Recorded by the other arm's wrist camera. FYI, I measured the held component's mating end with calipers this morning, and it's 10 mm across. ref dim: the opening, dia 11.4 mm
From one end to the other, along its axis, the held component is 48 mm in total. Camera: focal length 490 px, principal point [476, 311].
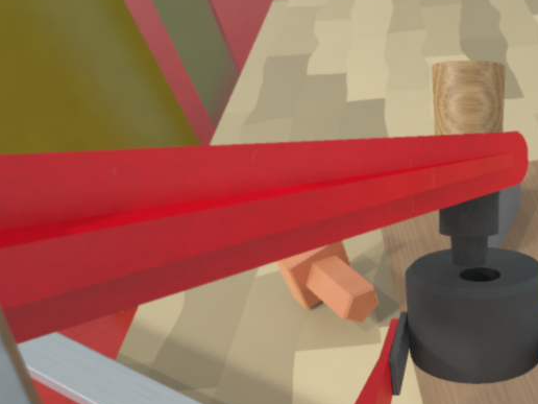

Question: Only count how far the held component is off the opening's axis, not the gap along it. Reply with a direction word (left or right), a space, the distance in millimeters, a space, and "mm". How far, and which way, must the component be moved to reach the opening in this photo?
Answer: right 2.8 mm
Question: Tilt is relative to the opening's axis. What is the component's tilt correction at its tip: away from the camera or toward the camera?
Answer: The tip needs 6° away from the camera.
